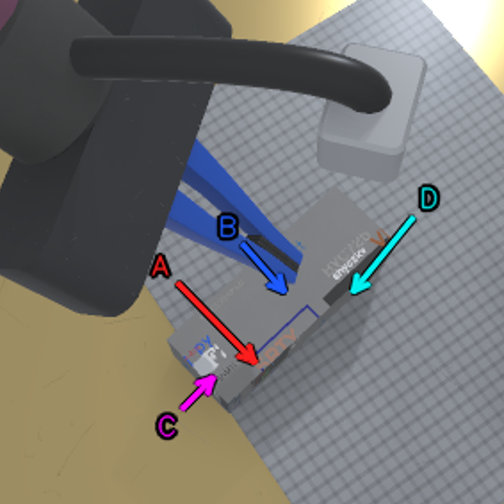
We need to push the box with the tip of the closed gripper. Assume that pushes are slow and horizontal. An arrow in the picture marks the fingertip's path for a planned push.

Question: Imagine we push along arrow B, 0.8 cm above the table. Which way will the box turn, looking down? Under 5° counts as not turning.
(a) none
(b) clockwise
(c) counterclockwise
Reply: b
